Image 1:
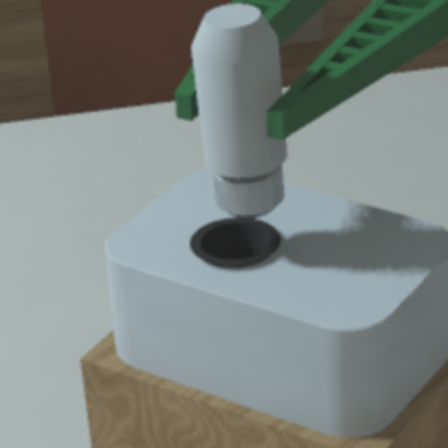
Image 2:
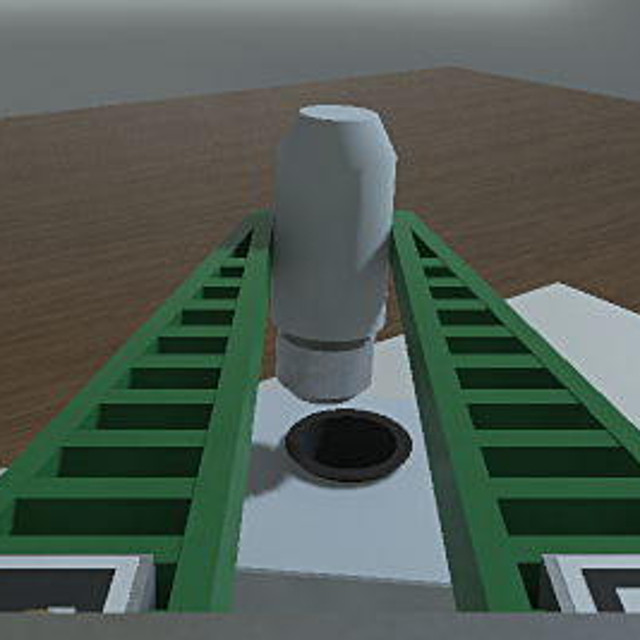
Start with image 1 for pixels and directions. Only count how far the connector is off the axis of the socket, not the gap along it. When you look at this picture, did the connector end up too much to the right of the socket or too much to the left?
right

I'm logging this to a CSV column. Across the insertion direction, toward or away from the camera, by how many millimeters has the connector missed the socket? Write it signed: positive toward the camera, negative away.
2

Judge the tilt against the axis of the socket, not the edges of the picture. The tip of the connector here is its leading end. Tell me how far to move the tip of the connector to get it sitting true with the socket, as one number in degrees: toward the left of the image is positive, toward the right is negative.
2°
